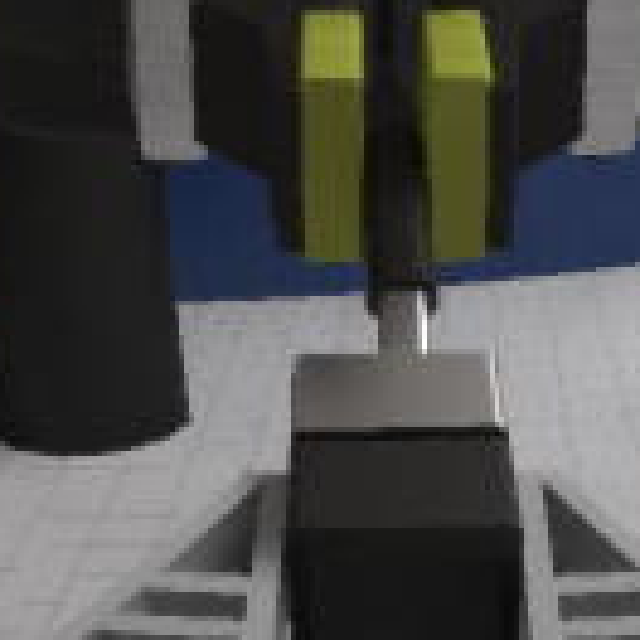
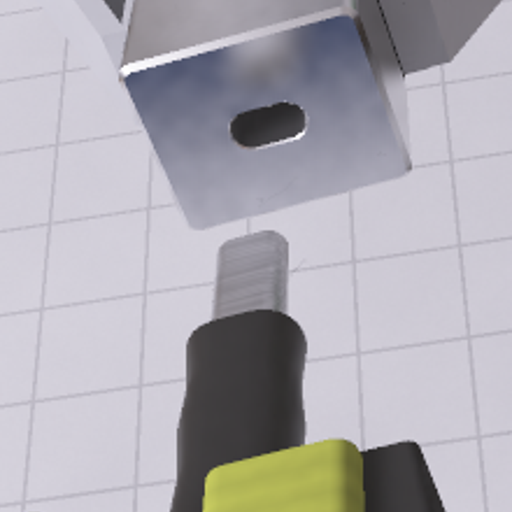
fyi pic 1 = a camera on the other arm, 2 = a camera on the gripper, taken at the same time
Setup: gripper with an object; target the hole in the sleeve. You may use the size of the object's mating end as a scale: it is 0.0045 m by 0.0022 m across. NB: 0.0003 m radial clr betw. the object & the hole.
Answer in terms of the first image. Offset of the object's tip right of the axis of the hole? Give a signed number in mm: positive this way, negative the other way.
1.2
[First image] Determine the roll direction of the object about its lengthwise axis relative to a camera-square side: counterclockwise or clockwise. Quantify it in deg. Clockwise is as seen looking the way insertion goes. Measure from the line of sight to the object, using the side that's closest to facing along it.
Can't tell exactly from this view: somewhere between 20° clockwise and 8° counterclockwise. I'd look again from closer, or from another side.
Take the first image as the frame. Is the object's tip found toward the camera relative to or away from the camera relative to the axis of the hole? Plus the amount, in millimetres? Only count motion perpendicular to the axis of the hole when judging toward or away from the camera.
1.7 mm away
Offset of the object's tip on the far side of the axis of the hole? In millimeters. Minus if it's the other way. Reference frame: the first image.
1.7
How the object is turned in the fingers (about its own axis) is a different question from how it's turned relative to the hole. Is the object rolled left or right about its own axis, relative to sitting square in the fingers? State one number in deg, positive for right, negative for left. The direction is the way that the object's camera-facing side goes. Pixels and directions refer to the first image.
0
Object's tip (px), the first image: (405, 358)
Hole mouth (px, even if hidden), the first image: (395, 414)
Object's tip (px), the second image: (253, 247)
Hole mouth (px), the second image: (268, 126)
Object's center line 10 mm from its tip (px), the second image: (246, 355)
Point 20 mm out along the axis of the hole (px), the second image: (257, 322)
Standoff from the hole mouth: 10.5 mm
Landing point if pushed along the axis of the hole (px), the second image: (259, 151)
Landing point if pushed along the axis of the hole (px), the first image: (410, 429)
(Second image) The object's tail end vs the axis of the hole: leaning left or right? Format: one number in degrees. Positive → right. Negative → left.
0
